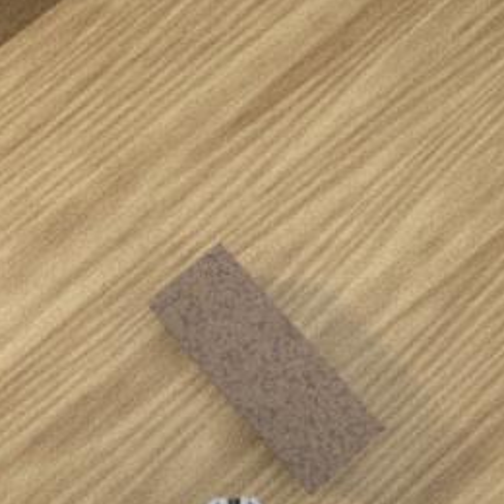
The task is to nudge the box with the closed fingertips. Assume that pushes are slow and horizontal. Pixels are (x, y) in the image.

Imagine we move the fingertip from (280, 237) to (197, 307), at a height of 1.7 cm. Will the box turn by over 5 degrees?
Yes.
